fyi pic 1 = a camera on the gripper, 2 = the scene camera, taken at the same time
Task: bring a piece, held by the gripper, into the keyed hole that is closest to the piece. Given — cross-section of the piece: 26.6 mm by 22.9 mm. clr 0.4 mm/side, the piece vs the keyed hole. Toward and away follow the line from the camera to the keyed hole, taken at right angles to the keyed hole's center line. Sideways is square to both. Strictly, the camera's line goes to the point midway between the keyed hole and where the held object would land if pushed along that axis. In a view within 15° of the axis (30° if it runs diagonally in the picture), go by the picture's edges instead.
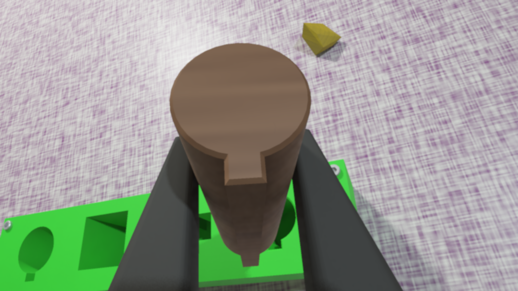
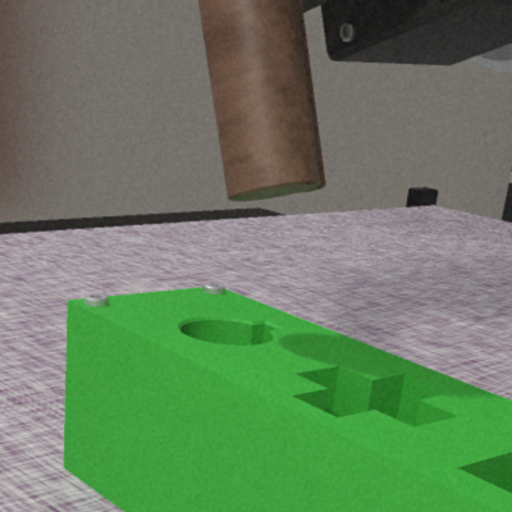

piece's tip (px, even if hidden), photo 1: (248, 226)
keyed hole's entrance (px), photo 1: (272, 216)
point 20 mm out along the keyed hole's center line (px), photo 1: (258, 208)
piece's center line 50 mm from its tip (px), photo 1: (245, 182)
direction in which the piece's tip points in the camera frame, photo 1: [-0.01, 0.45, 0.89]
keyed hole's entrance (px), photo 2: (227, 330)
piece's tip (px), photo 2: (274, 193)
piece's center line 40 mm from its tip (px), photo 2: (249, 20)
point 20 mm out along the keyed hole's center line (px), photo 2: (234, 250)
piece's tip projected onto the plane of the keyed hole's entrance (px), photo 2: (259, 326)
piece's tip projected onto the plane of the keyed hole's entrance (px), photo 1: (273, 238)
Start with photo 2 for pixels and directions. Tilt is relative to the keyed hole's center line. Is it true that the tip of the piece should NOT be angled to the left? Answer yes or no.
no
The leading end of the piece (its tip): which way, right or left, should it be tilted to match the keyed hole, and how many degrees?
Left, 15°
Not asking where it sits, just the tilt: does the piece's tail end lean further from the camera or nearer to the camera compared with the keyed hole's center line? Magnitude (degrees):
further, 14°
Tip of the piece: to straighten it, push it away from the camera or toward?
Away
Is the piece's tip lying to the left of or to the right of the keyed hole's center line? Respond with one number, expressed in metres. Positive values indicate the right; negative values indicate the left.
0.0081
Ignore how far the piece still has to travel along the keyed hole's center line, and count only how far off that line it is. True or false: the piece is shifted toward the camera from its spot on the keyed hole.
False
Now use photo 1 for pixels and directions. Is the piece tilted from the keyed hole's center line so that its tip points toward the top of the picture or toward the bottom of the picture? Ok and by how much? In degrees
down, 13°
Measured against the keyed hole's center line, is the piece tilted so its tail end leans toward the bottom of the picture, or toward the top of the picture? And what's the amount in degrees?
up, 13°
